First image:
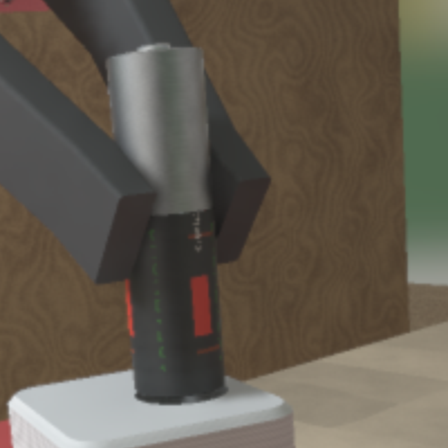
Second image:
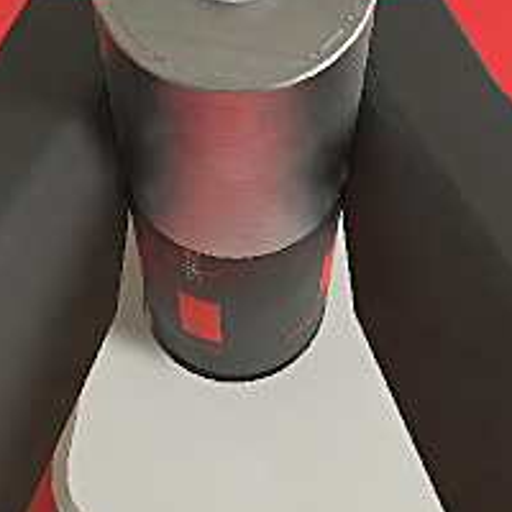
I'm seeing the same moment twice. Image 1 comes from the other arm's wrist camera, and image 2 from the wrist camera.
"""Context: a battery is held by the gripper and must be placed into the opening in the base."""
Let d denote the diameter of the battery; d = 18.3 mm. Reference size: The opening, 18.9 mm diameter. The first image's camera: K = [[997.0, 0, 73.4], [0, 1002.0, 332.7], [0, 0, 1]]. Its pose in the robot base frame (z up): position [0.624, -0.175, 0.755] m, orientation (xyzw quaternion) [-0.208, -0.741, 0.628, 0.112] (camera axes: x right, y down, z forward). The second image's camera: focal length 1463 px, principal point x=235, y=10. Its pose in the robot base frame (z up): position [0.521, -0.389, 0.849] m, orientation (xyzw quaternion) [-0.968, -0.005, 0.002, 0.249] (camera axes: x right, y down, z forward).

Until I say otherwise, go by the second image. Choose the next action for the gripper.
It's lined up and straight, so guide it straight in.
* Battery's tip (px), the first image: x=180, y=386
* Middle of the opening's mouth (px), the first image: x=181, y=392
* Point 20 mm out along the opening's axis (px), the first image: x=173, y=294
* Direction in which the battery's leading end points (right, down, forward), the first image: [0.09, 0.98, 0.18]
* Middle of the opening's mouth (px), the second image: x=234, y=290
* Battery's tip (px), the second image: x=236, y=286
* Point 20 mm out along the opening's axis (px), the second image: x=234, y=220
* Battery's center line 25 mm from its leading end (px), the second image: x=235, y=195
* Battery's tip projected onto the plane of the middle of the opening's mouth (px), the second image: x=236, y=290
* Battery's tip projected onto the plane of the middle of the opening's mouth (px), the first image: x=180, y=392
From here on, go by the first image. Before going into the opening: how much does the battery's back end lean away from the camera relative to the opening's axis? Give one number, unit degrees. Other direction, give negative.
0
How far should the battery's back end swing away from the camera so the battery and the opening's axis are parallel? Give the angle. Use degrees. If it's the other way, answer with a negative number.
0
